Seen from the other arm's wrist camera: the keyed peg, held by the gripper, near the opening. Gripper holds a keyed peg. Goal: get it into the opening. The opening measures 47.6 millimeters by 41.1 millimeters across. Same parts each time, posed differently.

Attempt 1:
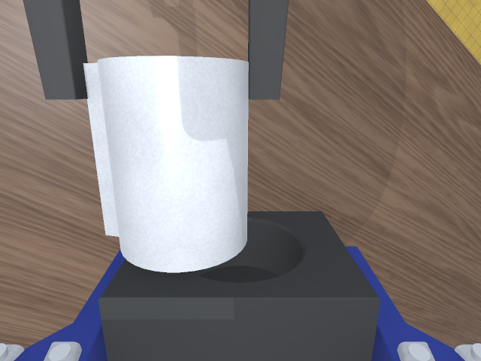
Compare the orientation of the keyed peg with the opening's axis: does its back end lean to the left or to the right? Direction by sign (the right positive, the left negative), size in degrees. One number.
0
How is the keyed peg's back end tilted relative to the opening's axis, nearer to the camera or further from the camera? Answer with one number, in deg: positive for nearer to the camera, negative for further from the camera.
0
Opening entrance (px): (239, 243)

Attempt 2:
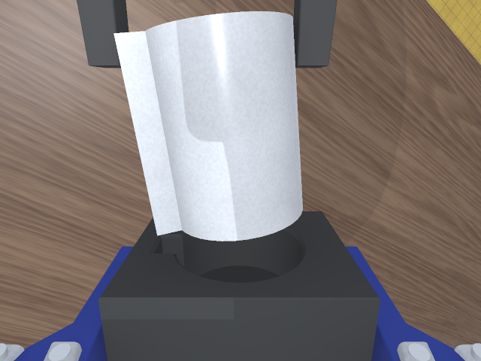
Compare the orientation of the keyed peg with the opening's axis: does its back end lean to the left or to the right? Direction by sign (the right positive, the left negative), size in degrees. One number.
-6
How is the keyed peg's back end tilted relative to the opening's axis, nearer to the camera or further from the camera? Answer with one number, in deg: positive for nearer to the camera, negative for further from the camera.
1
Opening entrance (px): (239, 243)

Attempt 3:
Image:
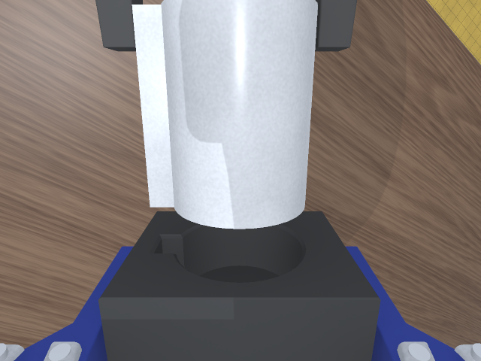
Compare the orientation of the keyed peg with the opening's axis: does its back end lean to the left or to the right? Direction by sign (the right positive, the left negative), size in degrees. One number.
0
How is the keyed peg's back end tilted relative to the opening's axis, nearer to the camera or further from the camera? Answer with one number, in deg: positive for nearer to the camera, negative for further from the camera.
0
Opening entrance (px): (239, 243)

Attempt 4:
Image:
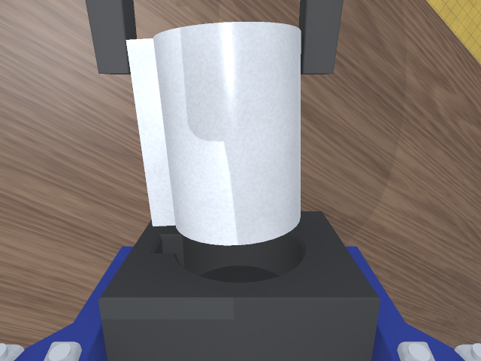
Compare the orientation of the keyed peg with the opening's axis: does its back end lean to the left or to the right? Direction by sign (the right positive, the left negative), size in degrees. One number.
-3
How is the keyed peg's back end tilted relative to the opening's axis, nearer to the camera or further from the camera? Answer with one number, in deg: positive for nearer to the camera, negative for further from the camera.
0
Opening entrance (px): (239, 243)

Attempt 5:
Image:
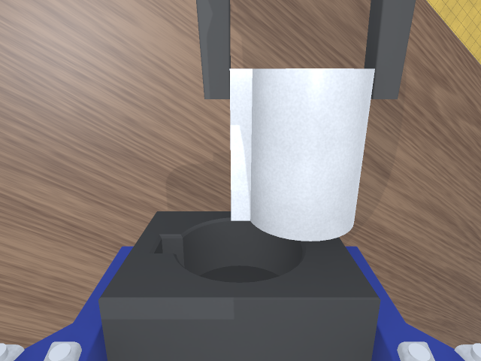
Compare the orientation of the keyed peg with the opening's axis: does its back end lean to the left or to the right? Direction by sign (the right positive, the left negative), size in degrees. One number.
0
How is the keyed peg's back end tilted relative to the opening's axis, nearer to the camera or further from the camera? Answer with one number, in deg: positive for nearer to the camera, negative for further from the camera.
3
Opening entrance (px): (239, 243)

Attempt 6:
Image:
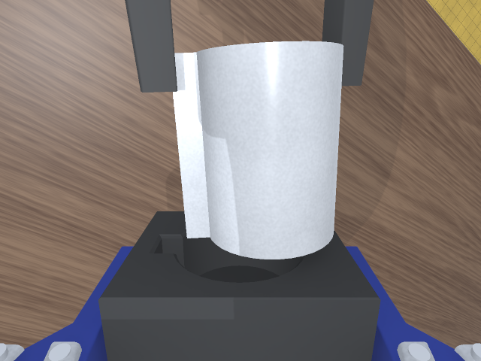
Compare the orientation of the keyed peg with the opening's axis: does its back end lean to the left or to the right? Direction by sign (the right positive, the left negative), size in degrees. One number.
-2
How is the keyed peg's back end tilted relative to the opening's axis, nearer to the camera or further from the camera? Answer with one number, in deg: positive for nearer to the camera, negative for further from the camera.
0
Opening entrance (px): (239, 243)

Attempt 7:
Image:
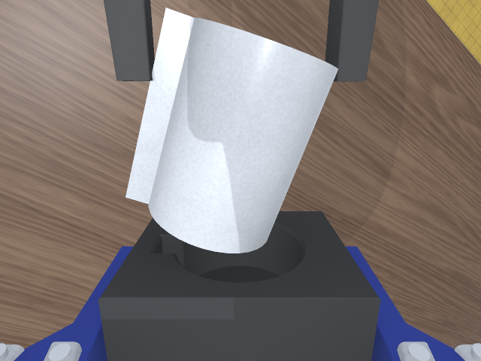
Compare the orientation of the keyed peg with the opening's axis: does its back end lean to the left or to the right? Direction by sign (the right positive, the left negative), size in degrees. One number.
18
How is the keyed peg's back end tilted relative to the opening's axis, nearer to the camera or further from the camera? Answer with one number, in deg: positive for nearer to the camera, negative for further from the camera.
5
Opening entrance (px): (239, 243)

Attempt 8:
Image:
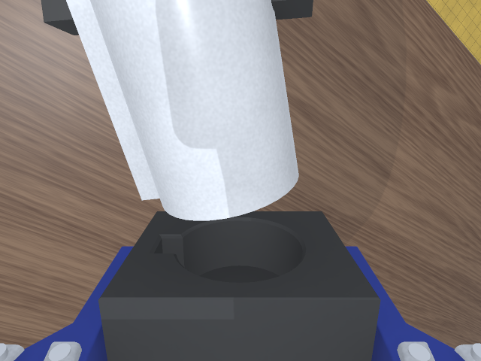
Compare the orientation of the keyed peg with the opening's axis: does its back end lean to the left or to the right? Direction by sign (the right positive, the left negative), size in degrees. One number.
-12
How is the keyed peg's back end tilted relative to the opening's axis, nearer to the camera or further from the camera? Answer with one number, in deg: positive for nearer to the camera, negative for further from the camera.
7
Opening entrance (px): (239, 243)
